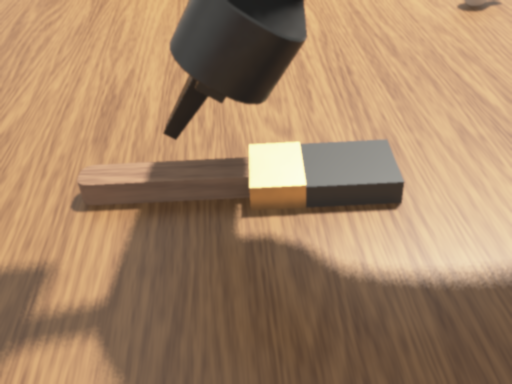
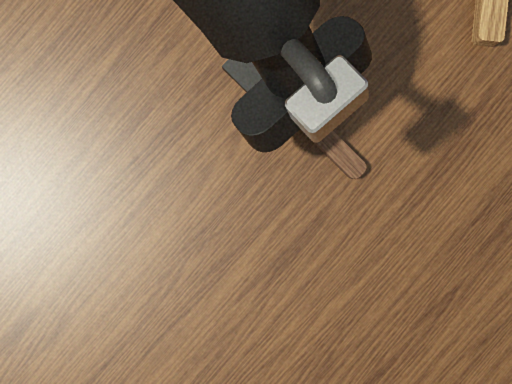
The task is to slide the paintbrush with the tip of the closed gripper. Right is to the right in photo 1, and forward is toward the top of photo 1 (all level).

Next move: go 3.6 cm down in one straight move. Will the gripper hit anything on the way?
Yes.
